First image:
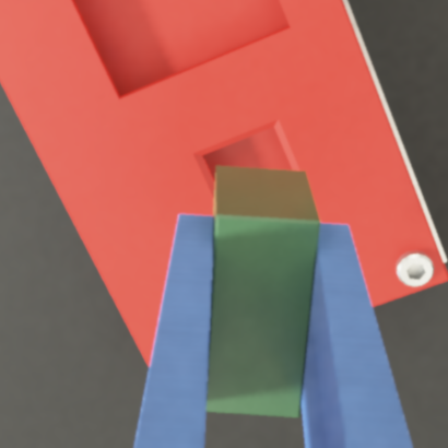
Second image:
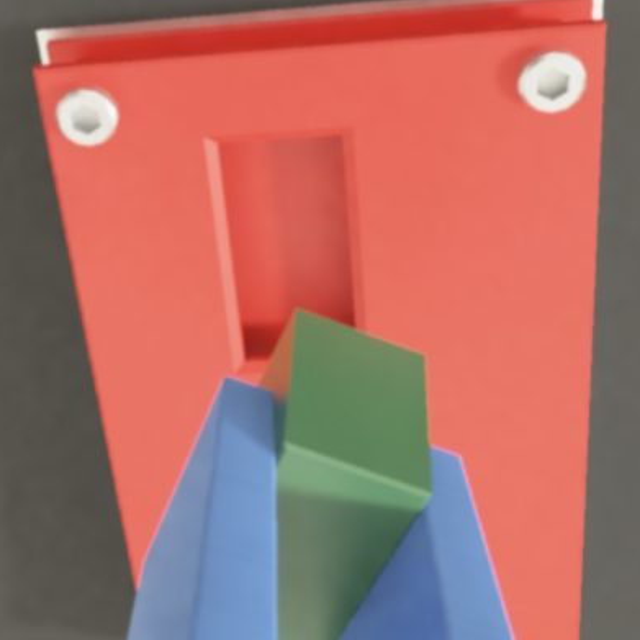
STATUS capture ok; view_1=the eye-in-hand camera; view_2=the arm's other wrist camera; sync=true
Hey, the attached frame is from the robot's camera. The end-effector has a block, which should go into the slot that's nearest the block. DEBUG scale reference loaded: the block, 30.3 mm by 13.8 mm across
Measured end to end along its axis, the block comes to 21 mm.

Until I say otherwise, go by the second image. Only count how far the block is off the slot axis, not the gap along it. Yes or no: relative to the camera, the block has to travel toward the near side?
Yes

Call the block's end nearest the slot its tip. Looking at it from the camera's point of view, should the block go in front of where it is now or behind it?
front

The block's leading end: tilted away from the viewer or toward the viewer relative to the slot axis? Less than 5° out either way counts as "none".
none

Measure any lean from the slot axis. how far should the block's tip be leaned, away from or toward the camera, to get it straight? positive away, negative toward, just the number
+1.7°

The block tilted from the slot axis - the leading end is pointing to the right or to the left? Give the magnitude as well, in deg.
1.1° right

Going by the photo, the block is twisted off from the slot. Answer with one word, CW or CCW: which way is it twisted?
CW

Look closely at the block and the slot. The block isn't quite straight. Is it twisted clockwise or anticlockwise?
clockwise

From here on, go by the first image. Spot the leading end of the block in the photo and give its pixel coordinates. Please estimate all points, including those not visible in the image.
[253, 257]

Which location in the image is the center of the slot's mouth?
[269, 213]

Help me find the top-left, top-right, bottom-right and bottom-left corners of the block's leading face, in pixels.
[215, 164], [305, 169], [288, 343], [204, 338]

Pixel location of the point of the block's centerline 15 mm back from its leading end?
[257, 300]

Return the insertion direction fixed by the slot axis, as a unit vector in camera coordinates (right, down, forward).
[0.05, -0.34, 0.94]

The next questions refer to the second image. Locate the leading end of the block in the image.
[303, 435]

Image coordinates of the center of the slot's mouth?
[290, 258]

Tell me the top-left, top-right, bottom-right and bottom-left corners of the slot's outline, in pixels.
[216, 146], [342, 137], [357, 360], [243, 365]

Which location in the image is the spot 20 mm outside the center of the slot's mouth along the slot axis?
[284, 353]

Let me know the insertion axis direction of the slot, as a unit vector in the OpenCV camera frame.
[0.10, -0.55, 0.83]

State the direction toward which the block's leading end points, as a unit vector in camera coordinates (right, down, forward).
[0.12, -0.57, 0.81]

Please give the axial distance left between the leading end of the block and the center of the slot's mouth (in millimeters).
27.3

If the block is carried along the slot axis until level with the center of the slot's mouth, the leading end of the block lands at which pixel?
[308, 296]

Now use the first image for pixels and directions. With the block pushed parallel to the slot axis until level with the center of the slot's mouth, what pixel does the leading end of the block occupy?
[249, 192]

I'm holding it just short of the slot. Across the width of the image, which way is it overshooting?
To the left.
